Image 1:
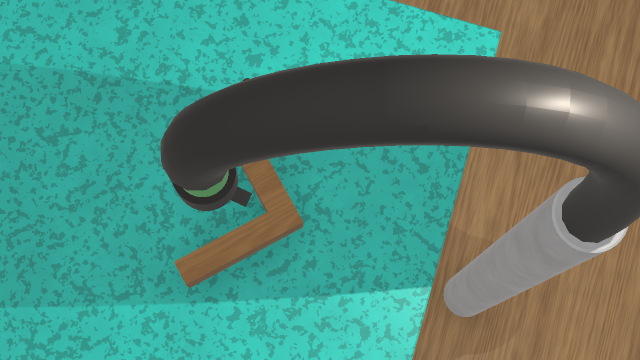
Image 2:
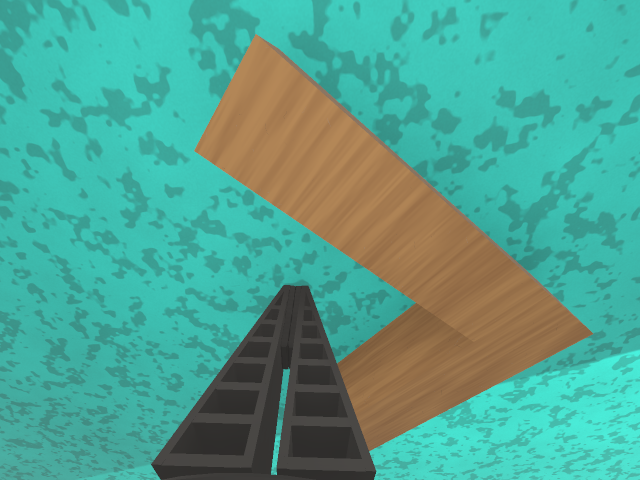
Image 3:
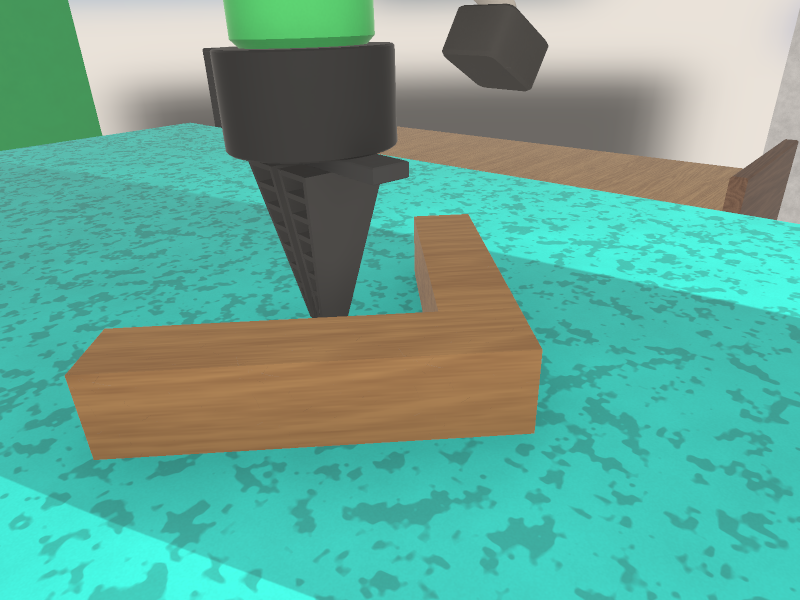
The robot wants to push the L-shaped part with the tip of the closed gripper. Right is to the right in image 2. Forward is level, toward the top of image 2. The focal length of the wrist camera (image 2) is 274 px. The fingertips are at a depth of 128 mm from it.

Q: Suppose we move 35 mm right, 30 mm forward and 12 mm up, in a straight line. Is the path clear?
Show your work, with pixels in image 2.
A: Path of the gripper's tip: (296, 296) to (384, 259)
Height above the table: 7 mm to 19 mm
After 33 mm, a finger hits the L-shaped part at (391, 285).
Answer: No
